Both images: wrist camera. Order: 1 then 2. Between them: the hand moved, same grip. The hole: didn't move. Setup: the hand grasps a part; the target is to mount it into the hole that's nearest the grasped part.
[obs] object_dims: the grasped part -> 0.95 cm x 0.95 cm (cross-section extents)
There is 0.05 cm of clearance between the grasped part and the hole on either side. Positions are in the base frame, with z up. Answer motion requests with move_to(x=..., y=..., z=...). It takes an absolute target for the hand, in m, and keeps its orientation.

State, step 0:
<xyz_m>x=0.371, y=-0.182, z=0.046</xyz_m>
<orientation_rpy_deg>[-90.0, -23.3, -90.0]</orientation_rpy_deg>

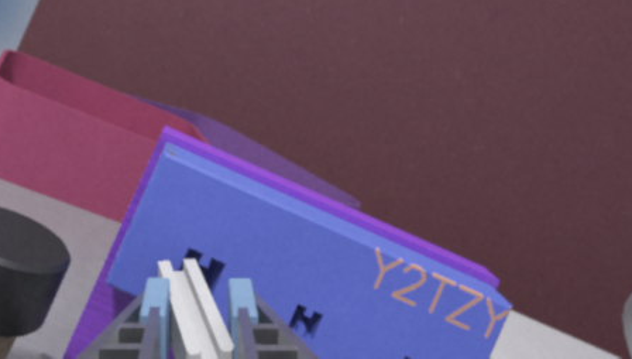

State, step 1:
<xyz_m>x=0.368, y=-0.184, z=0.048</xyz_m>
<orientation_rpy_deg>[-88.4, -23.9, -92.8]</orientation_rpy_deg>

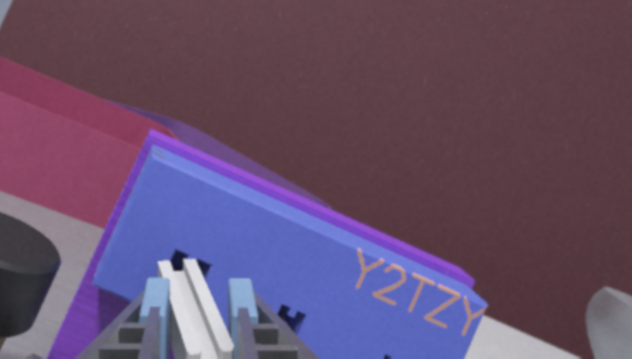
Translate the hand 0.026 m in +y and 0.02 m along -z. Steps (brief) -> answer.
Now at x=0.368, y=-0.184, z=0.048
Move by x=0.000, y=0.026, z=-0.020
x: 0.368 + 0.000 = 0.368
y: -0.184 + 0.026 = -0.158
z: 0.048 - 0.020 = 0.028
So: move_to(x=0.368, y=-0.158, z=0.028)
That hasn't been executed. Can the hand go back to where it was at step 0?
move_to(x=0.371, y=-0.182, z=0.046)
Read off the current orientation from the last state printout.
[-88.4, -23.9, -92.8]
